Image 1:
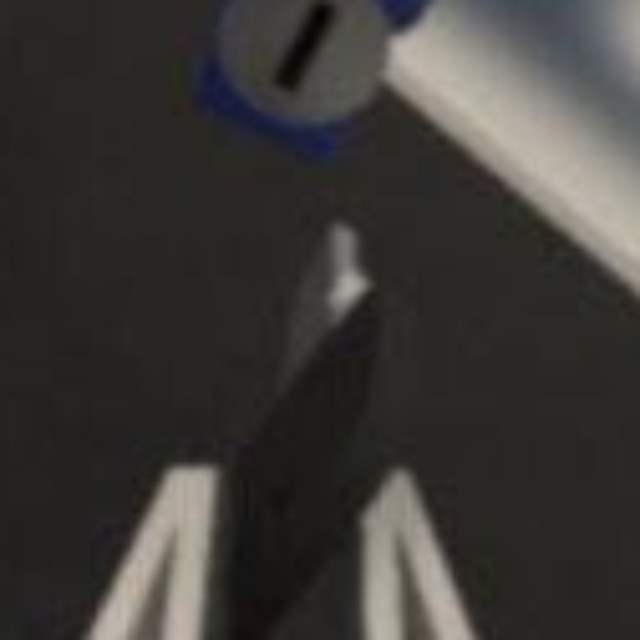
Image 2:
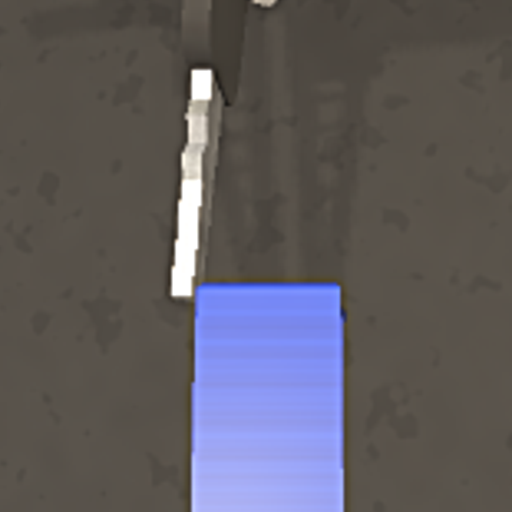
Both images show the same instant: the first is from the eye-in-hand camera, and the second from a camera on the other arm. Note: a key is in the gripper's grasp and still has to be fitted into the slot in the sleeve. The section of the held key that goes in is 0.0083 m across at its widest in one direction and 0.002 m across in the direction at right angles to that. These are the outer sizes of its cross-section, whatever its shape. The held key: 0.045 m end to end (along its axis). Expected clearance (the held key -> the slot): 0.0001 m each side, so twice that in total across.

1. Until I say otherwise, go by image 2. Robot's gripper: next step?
Tilt the key's back end 5 degrees left and 6 degrees away from the camera, pivoting on its tip. Roll it 6 degrees counterclockwise, as seen from its back end. Move the key 8.7 mm right and 12.9 mm towards the camera. Then slide it straight in.
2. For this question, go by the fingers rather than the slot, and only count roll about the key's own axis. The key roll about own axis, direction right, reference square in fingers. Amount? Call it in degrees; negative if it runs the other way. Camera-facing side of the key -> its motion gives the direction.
-32
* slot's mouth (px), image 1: (305, 46)
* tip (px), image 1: (338, 240)
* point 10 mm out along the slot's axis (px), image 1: (299, 95)
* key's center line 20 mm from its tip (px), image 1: (323, 350)
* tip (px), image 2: (183, 298)
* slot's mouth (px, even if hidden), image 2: (270, 317)
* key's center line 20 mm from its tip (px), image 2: (203, 121)
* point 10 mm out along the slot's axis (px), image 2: (271, 218)
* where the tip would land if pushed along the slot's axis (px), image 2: (181, 355)
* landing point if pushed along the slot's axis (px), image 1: (339, 205)
